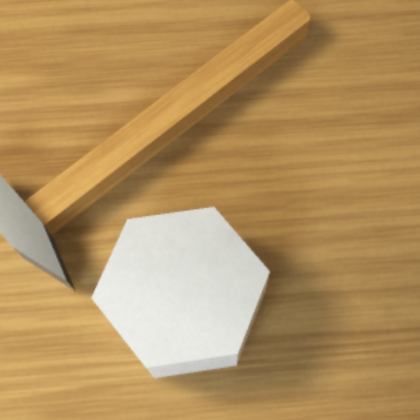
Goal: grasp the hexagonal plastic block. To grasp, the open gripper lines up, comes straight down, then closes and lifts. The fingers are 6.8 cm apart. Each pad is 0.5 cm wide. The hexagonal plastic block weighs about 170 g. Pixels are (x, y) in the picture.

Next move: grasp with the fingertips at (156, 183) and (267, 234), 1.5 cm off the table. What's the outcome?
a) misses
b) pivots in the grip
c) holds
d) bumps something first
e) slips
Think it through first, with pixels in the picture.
Way in: clear.
Between the pads: nothing. They close 0.4 cm to the side of it.
Answer: a
